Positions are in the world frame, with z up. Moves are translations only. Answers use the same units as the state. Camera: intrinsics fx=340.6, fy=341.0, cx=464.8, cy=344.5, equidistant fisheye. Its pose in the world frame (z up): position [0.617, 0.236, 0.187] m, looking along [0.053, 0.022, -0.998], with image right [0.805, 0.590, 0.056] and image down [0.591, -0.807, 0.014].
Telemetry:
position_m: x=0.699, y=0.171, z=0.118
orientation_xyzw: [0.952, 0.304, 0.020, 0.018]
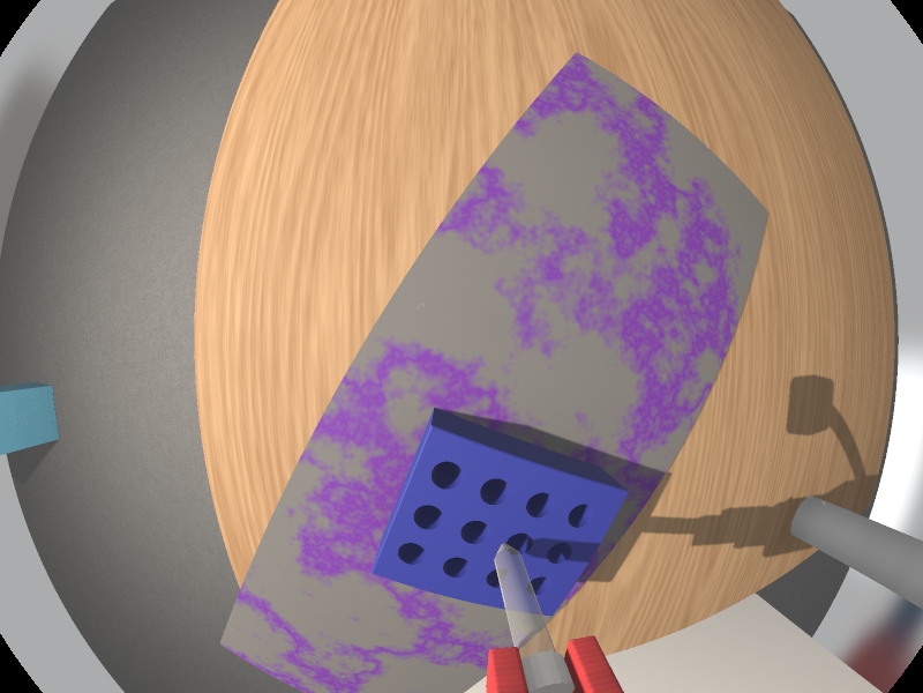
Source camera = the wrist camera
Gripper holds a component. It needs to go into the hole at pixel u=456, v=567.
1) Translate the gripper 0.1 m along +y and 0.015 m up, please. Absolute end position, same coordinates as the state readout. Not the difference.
x=0.699, y=0.271, z=0.133
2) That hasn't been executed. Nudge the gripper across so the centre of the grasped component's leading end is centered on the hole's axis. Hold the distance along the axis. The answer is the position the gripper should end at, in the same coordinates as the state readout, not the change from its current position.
x=0.689, y=0.145, z=0.118
